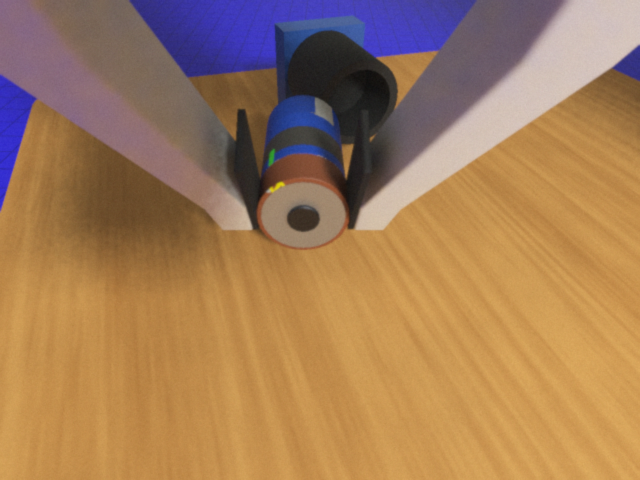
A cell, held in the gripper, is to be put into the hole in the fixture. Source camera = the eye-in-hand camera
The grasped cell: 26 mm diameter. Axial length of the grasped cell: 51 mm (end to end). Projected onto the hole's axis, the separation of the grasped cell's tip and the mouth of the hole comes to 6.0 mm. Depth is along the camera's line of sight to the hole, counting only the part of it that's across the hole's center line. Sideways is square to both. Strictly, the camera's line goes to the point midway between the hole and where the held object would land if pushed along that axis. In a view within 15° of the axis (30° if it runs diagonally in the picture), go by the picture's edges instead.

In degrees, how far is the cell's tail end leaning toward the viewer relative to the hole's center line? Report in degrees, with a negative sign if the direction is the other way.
+13

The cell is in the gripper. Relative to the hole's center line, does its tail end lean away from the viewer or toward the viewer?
toward

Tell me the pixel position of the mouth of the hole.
(359, 104)

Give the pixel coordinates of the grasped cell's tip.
(303, 129)

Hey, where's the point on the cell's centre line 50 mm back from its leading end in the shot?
(303, 217)

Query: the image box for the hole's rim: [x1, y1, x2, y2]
[327, 69, 389, 136]

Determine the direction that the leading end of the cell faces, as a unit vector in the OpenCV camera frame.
[-0.03, -0.68, 0.74]

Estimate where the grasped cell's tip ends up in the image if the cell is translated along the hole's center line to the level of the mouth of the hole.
(297, 121)

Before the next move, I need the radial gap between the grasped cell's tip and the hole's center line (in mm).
25.2 mm
